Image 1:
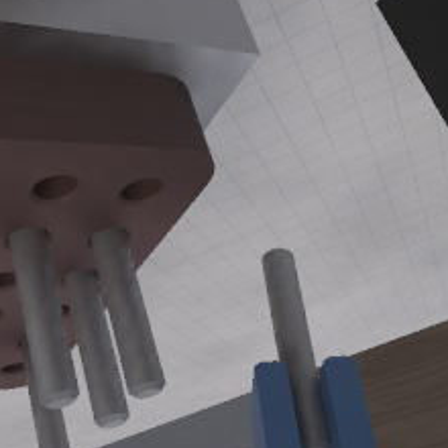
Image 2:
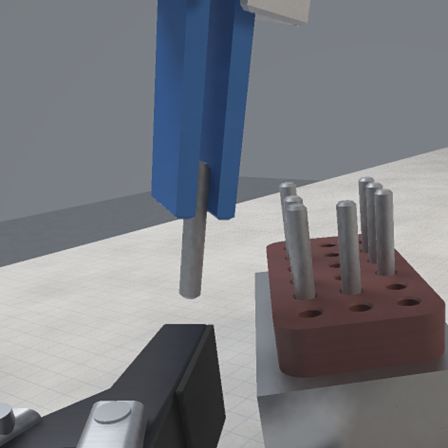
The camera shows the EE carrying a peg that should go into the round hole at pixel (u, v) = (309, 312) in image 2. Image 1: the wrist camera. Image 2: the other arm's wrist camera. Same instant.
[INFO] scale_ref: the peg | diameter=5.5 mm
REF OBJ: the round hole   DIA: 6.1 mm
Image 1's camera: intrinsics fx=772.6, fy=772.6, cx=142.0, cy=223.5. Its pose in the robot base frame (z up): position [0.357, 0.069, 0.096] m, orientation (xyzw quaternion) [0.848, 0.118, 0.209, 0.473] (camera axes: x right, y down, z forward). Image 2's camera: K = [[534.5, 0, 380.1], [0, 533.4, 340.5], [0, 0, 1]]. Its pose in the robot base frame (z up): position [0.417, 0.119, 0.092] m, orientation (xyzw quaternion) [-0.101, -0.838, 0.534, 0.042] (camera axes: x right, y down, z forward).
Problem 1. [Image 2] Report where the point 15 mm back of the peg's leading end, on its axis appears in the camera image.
(193, 243)

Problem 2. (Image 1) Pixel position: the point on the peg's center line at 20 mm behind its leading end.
(296, 357)

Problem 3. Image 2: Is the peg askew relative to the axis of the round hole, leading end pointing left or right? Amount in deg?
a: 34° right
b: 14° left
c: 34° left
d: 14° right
b

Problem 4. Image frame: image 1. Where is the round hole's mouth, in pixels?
(142, 192)

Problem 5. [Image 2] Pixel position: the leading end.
(189, 296)

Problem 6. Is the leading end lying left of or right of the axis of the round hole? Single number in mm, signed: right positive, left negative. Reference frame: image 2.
-30.2

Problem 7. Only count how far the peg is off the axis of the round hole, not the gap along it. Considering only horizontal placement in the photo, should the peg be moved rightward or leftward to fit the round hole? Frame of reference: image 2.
It should be moved rightward.

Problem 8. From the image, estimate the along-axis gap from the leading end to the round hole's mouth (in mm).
3.6

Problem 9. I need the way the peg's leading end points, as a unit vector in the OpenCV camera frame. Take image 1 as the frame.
[-0.05, -0.79, 0.61]

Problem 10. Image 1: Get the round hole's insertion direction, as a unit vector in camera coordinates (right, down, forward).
[-0.24, -0.85, 0.47]

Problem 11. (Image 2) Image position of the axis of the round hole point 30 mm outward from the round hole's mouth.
(298, 195)

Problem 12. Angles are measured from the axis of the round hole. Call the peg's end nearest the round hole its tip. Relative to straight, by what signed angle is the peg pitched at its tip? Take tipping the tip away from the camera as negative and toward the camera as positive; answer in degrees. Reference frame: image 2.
-5°

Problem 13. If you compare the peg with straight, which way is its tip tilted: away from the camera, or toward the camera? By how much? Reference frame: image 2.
Away from the camera, 5 degrees

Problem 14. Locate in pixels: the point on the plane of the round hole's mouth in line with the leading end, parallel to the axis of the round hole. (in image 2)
(192, 308)

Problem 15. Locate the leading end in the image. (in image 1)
(276, 254)

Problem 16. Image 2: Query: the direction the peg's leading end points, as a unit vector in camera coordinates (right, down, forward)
[-0.22, 0.88, 0.43]

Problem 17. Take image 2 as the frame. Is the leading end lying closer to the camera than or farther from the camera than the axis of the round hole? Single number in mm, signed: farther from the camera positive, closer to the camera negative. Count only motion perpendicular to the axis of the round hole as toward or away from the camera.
14.3

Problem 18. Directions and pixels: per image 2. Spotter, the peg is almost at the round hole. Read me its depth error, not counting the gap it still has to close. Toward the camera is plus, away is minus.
-14.3 mm

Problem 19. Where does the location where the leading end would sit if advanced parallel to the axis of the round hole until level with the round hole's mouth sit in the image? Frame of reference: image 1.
(270, 236)

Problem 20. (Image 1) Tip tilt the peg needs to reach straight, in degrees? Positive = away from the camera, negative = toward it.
-12°
